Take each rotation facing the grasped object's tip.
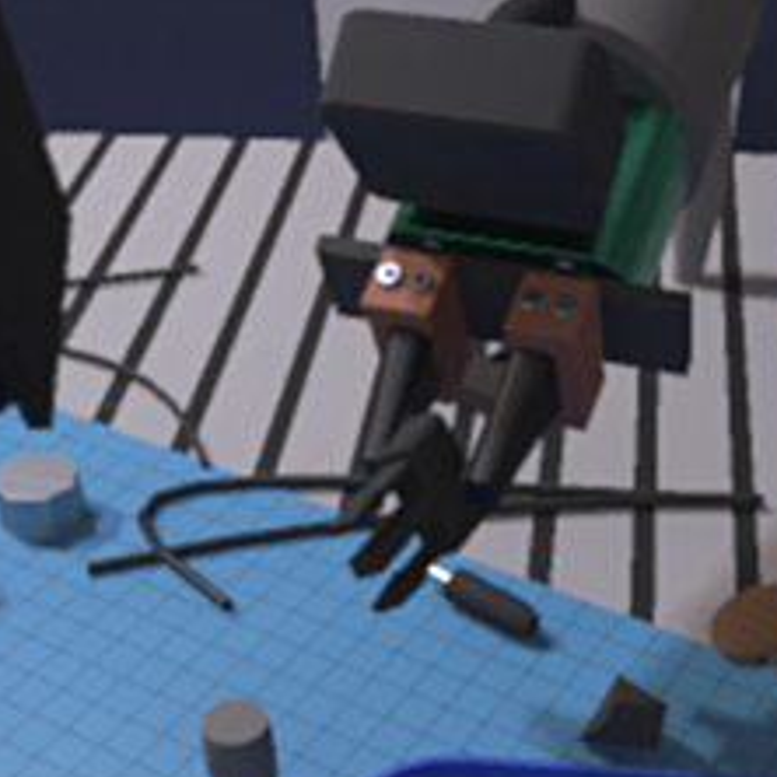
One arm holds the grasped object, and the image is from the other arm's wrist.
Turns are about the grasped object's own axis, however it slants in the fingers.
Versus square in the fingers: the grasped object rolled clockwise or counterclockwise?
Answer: Counterclockwise
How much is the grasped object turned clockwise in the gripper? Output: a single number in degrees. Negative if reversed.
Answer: -30
